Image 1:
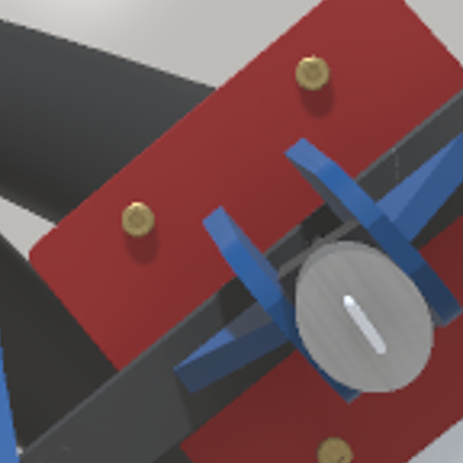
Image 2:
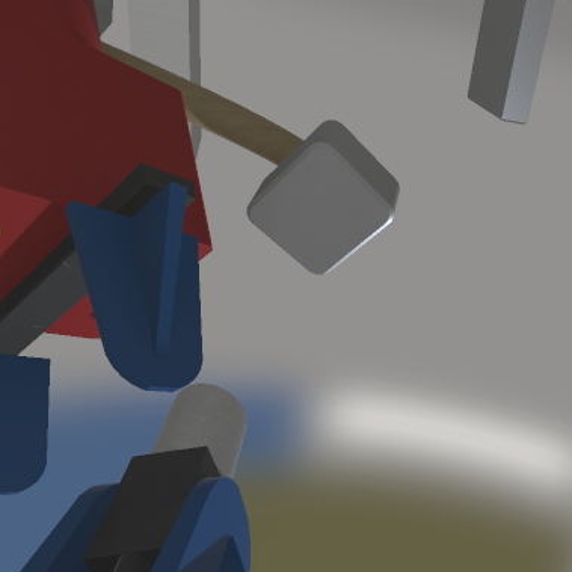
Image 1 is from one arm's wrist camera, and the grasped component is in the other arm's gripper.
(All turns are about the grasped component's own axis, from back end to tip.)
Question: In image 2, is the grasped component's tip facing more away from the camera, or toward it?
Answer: Away
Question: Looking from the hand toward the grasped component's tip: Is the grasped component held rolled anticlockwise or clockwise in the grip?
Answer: Anticlockwise
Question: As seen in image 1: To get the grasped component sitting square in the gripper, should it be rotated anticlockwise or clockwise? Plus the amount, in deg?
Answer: Anticlockwise, 4.9 degrees
